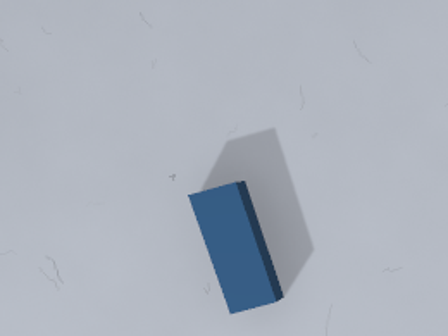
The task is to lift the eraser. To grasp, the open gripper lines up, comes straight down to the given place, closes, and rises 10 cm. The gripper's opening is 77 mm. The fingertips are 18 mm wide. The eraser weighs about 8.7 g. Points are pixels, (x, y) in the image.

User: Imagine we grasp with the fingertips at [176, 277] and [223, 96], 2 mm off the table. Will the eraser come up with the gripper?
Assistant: No.
